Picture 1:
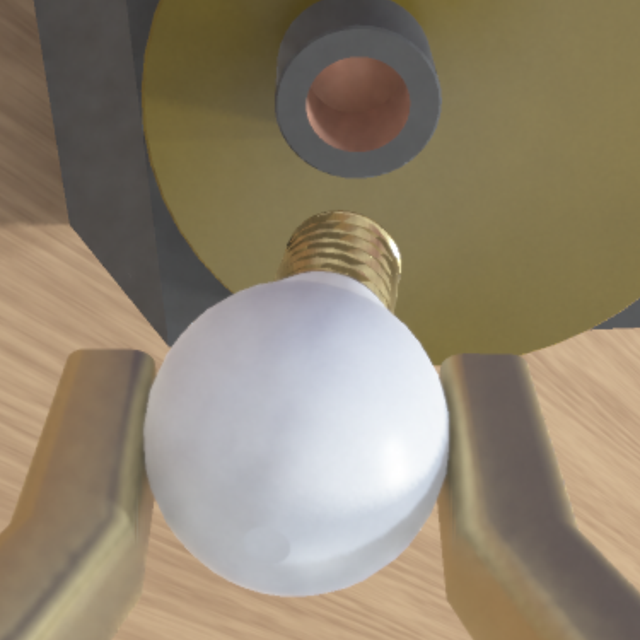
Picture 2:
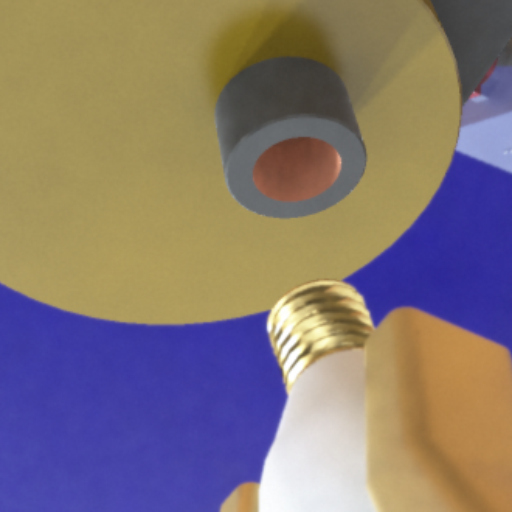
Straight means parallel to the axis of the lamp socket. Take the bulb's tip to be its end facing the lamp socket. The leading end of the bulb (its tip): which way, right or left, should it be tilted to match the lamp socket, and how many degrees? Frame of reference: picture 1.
Left, 10°
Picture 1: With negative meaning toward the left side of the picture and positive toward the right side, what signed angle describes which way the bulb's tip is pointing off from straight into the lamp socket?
+10°
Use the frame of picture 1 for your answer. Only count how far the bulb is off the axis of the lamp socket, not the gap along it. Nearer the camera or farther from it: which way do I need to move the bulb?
Nearer the camera.
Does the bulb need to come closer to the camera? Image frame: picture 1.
Yes.
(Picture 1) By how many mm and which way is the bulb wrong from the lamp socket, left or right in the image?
3.3 mm left
